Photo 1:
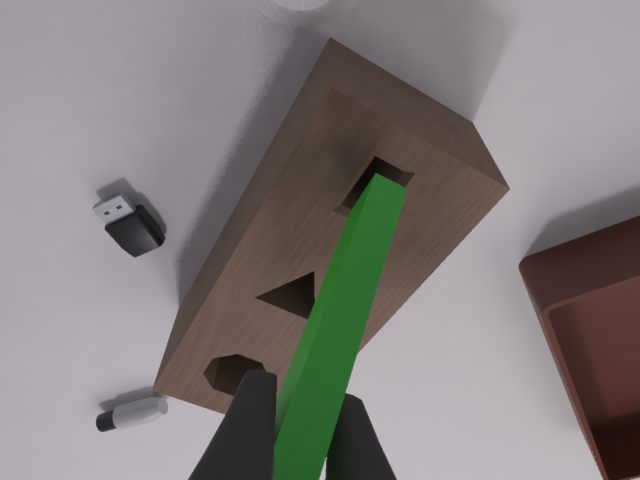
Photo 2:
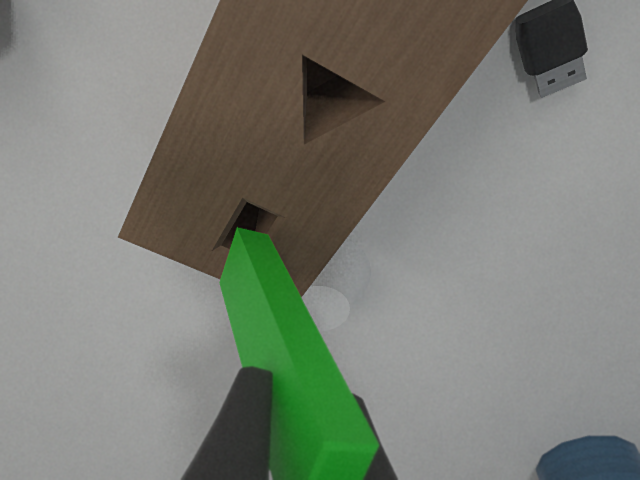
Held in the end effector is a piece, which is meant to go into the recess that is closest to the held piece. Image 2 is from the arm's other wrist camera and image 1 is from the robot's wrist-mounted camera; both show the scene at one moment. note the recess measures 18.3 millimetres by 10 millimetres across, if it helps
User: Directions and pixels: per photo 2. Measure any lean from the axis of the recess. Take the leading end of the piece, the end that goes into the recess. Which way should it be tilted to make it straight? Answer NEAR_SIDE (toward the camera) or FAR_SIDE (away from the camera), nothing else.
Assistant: NEAR_SIDE
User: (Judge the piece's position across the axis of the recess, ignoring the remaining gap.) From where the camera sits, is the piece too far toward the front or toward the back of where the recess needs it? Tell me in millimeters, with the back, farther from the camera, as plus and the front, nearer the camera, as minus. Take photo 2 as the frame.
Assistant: +2.4 mm
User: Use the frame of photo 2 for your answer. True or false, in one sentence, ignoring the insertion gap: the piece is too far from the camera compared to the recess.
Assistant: True, it is too far from the camera.
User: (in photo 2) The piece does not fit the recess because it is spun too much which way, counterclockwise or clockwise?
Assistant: counterclockwise
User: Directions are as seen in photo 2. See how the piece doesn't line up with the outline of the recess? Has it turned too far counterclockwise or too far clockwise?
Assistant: counterclockwise
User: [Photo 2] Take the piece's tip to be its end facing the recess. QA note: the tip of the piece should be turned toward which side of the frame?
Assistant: Right
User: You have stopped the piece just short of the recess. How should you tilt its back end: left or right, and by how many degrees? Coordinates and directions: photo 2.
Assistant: Left, 14.0°
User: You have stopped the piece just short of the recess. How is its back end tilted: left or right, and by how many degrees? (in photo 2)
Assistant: Right, 14.0°
